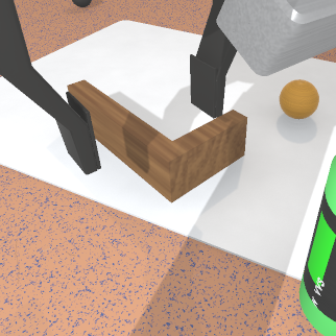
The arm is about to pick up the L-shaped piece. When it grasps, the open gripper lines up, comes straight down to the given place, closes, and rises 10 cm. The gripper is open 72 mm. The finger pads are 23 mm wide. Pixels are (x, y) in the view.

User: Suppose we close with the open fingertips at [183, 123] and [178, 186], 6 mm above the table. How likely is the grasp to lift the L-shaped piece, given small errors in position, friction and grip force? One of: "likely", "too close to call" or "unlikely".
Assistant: unlikely
